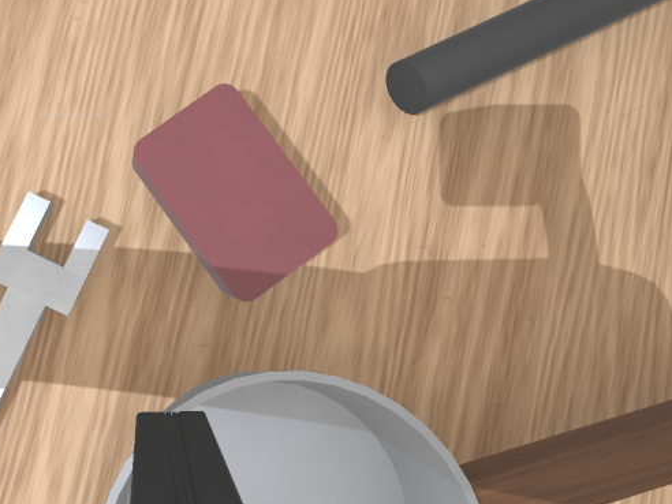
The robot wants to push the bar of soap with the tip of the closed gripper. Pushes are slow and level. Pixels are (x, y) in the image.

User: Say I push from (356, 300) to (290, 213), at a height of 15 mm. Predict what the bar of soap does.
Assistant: It slides, and turns counterclockwise by about 10° (seen from above).
